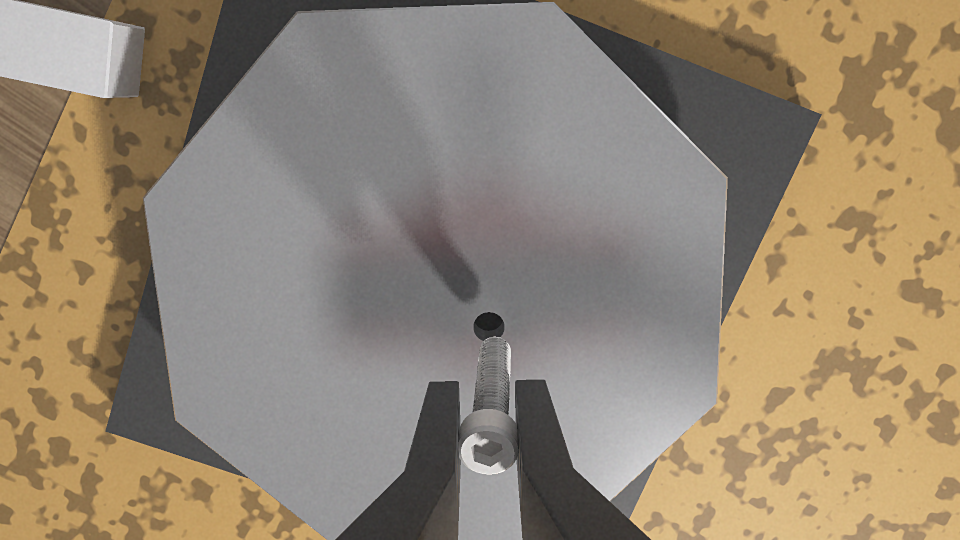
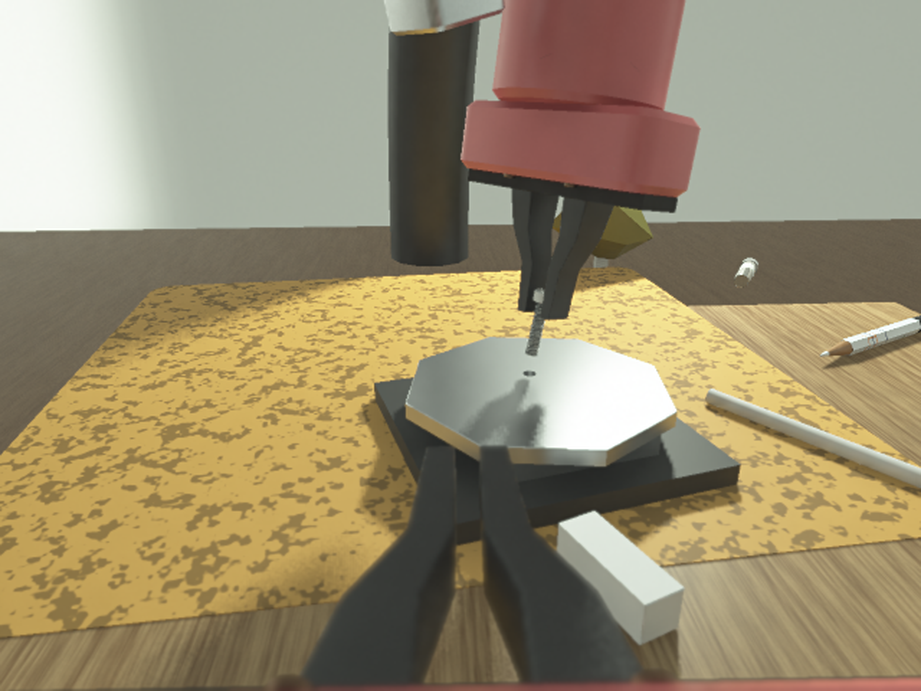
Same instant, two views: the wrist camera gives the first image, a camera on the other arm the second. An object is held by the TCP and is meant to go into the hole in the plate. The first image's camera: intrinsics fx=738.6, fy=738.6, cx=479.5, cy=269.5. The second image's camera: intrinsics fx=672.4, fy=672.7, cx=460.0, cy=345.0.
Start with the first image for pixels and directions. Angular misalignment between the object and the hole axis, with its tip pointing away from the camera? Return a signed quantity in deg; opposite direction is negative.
-10.9
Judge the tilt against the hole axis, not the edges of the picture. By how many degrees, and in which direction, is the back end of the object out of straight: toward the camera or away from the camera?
10.9°, away from the camera
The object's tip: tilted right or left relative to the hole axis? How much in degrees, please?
3.7° right
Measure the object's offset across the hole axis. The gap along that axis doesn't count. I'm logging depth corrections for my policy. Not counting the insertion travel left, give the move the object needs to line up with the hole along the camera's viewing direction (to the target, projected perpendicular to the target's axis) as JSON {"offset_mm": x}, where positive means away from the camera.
{"offset_mm": -1.6}
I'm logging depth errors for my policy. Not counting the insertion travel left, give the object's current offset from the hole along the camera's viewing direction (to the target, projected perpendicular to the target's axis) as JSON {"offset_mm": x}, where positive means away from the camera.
{"offset_mm": 1.6}
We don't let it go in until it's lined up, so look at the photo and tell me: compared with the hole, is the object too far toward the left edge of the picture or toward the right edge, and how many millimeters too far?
Toward the right edge, 1.0 mm
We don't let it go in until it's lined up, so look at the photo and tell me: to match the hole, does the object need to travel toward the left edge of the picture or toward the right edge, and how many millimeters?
Toward the left edge, 1.0 mm
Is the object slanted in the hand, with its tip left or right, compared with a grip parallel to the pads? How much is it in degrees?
3.4° right
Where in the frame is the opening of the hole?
(489, 327)
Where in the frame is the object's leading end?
(495, 349)
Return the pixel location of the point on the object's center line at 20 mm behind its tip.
(490, 413)
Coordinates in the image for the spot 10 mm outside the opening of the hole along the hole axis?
(489, 344)
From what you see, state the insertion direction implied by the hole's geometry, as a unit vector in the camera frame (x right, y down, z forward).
[0.00, -0.24, 0.97]
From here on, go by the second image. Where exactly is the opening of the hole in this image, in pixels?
(529, 373)
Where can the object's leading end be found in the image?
(530, 354)
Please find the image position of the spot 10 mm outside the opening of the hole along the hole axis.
(530, 353)
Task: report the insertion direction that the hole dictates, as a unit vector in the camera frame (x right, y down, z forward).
[0.00, 0.93, 0.37]
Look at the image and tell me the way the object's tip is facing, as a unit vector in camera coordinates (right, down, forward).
[-0.18, 0.94, 0.29]
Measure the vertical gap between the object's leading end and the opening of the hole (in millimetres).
8.6
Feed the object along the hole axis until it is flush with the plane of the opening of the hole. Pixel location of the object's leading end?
(530, 371)
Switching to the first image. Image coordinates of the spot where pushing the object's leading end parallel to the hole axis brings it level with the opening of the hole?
(494, 334)
